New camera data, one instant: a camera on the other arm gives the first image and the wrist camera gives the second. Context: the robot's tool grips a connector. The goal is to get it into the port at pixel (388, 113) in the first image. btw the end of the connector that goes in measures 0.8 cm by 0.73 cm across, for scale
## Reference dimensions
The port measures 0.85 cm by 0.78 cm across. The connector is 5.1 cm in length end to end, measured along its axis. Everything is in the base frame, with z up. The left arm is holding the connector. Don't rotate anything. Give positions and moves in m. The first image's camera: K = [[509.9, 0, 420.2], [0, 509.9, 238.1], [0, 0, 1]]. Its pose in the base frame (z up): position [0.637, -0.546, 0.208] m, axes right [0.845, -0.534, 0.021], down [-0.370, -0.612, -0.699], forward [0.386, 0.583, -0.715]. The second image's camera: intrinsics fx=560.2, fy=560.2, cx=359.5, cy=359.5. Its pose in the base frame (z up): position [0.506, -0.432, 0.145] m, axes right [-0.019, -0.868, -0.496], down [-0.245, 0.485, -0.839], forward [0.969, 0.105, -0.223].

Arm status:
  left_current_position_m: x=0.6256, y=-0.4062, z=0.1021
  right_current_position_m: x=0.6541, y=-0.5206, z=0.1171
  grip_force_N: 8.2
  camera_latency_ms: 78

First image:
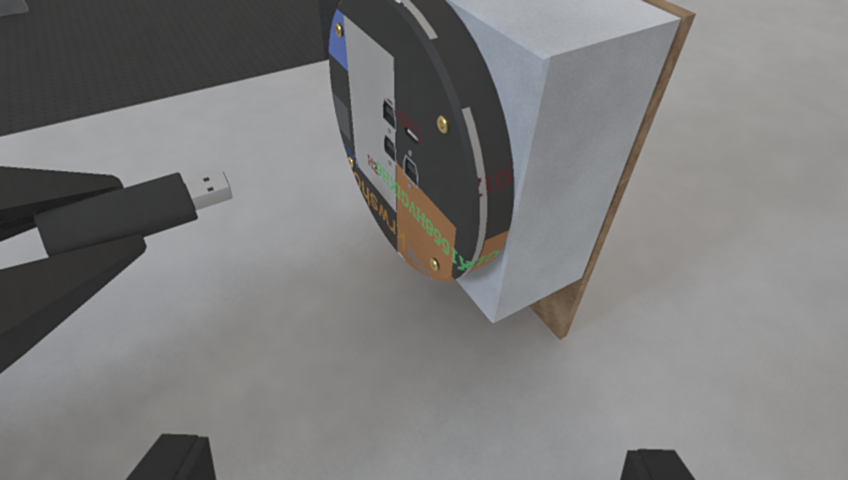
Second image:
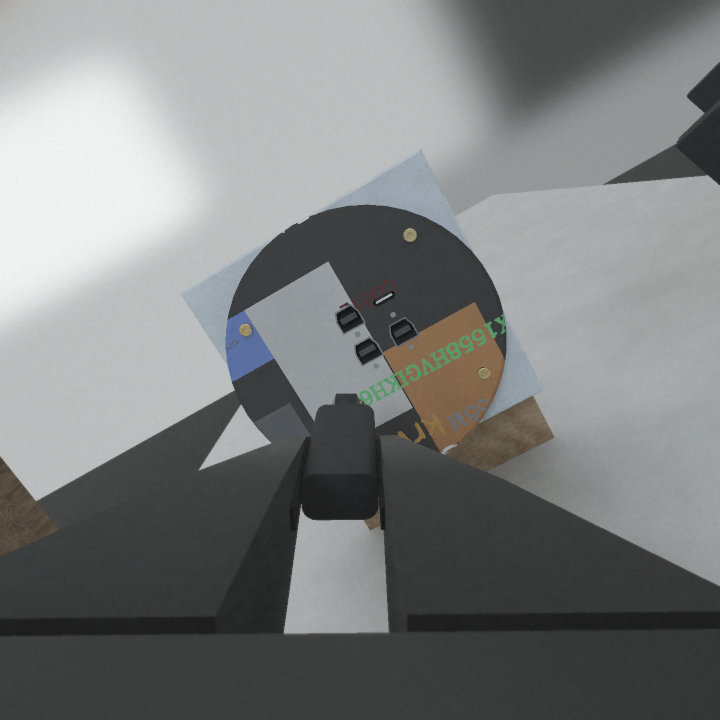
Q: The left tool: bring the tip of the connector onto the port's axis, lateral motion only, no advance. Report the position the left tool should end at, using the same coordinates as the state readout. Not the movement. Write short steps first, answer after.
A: Now at x=0.6256, y=-0.4062, z=0.1021
Move by x=-0.0002, y=-0.0064, z=0.0124
x: 0.6256 - 0.0002 = 0.6254
y: -0.4062 - 0.0064 = -0.4126
z: 0.1021 + 0.0124 = 0.1145
=> x=0.6254, y=-0.4126, z=0.1145
